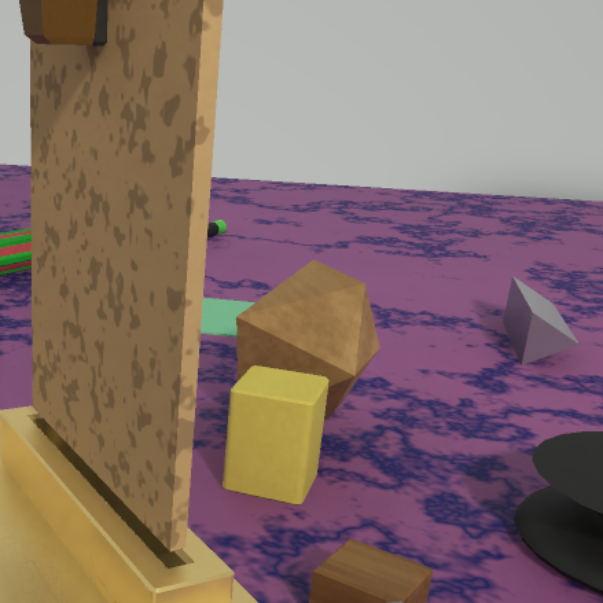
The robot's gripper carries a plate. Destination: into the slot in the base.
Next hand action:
It's lined up and straight, so push it straight in.
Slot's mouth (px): x=97, y=477
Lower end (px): x=96, y=467
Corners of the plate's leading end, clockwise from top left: x=32, y=407, x=44, y=406, x=185, y=549, x=169, y=552
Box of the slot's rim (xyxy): [31, 414, 188, 565]
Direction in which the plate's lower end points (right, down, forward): [-0.02, 0.92, 0.39]
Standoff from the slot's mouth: 1.6 mm
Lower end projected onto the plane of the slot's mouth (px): x=96, y=477
